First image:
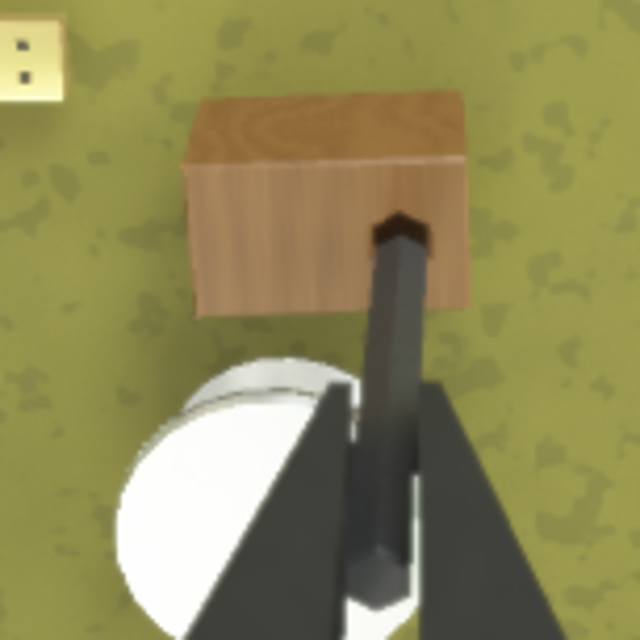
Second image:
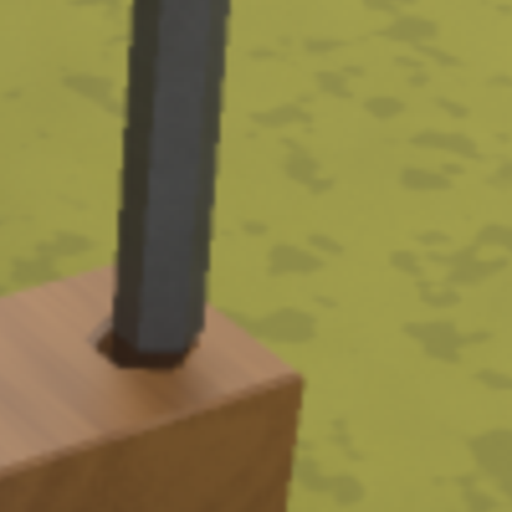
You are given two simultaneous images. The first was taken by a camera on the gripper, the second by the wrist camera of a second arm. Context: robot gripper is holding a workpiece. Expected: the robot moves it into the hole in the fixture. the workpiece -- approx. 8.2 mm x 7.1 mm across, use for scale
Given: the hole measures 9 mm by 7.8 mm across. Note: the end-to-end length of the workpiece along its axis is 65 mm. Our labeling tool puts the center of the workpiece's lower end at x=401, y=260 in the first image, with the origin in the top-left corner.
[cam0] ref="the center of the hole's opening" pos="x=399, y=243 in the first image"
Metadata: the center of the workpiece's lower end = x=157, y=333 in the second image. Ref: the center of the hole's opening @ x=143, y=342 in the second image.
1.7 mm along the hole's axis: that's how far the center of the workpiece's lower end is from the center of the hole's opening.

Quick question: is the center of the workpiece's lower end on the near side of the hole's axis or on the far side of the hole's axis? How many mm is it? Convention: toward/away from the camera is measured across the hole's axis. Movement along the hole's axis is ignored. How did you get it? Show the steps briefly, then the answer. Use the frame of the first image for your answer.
The first image: leading end at x=401, y=260, hole at x=399, y=243
The second image: leading end at x=157, y=333, hole at x=143, y=342
Let g be the gap along the axis, d the offset away from the first image's camera, and s the offset to the right in the first image
s ≈ 0.3 mm
In the first image it looks 2.2 mm out along the axis: 0.49 g + 0.87 d = 2.2
In the second image it looks 0.9 mm out along the axis: 0.85 g - 0.43 d + 0.31 s = 0.9
Solving: g = 1.7 mm, d = 1.6 mm
=> Far side, 1.6 mm
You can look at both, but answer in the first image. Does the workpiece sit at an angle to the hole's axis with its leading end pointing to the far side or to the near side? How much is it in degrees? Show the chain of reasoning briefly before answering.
Leading end at x=401, y=260
50 mm back along its center line: x=383, y=487
If it were straight, that would be at x=396, y=494
The difference has a component of 6.9 px to the near side
At about 7.68 px/mm, that's 6.9 / 7.68 = 0.9 mm
Its tail end leans asin(0.9 / 50) = 1° that way, so its leading end points to the far side
=> Far side, 1 degree
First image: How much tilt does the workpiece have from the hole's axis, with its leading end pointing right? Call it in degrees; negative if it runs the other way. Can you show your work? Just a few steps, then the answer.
Leading end at x=401, y=260
50 mm back along its center line: x=383, y=487
If it were straight, that would be at x=396, y=494
The difference has a component of 13.4 px left
At about 9.1 px/mm, that's 13.4 / 9.1 = 1.5 mm
Its tail end leans asin(1.5 / 50) = 2° that way, so its leading end points right
=> 2
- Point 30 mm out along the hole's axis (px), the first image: x=396, y=367
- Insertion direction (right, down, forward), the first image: [0.00, -0.31, 0.95]
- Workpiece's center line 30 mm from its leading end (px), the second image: x=179, y=30
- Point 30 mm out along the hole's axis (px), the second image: x=176, y=42
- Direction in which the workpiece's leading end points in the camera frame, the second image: [-0.01, 0.82, 0.57]
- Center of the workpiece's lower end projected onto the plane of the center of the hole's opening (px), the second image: x=155, y=349
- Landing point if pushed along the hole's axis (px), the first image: x=401, y=253
